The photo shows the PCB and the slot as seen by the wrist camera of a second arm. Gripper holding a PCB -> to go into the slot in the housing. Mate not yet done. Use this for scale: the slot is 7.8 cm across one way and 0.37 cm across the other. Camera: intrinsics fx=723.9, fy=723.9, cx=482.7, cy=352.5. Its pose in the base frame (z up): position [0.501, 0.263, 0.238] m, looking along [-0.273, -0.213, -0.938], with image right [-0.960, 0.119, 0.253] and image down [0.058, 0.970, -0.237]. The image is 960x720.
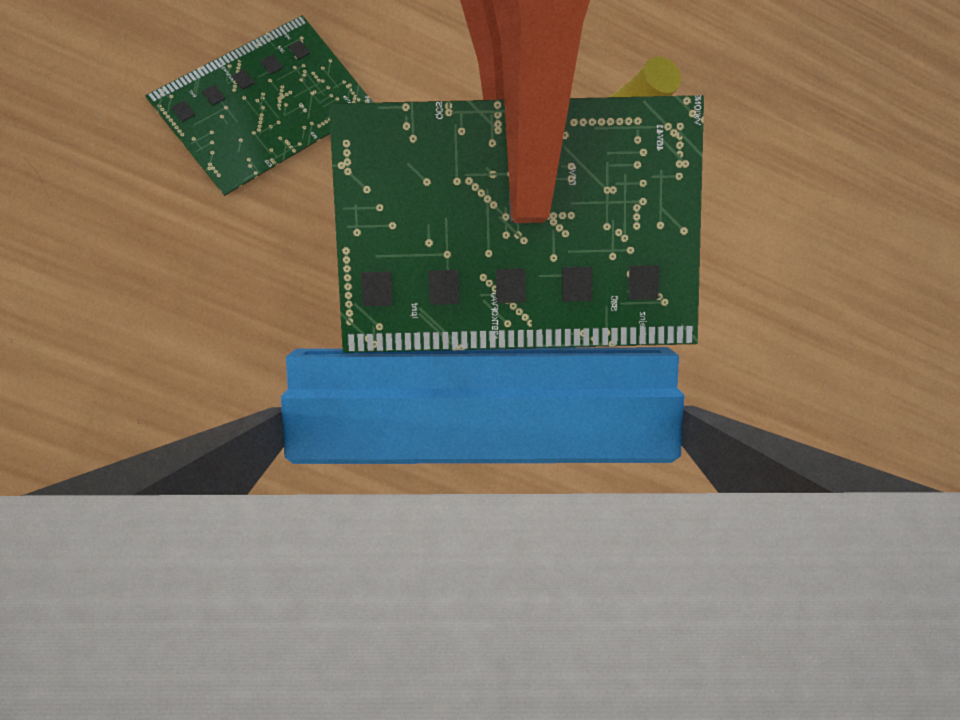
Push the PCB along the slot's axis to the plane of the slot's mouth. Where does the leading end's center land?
x=520, y=354

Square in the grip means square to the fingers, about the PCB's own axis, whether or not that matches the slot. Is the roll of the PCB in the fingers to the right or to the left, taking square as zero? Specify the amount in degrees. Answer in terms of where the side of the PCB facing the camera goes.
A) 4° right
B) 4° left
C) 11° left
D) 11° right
C

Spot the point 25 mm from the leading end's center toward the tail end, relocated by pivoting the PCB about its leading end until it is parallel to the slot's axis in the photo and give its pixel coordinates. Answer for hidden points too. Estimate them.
x=521, y=230

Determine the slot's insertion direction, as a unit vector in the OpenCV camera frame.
[0.00, 0.98, 0.20]

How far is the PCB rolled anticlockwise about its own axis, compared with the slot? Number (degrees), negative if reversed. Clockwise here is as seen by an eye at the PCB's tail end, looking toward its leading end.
+1

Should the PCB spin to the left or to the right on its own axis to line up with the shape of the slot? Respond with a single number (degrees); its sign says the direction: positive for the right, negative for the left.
-1

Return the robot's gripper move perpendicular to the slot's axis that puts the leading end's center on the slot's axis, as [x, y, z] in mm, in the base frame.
[6.9, -2.2, -4.9]

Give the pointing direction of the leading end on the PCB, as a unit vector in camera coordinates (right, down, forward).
[0.02, 0.99, 0.16]

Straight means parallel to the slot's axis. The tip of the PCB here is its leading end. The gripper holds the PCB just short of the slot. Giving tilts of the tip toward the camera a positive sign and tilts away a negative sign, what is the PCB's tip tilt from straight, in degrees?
+2°

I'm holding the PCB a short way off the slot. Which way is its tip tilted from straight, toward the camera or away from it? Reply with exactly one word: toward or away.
toward

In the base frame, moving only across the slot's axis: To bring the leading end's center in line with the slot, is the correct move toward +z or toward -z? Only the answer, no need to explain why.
-z

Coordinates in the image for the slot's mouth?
x=482, y=352

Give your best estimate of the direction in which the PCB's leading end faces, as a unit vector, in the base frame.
[-0.01, 0.92, -0.38]

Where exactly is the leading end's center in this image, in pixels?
x=520, y=348

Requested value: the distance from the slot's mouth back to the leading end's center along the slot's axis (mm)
1 mm
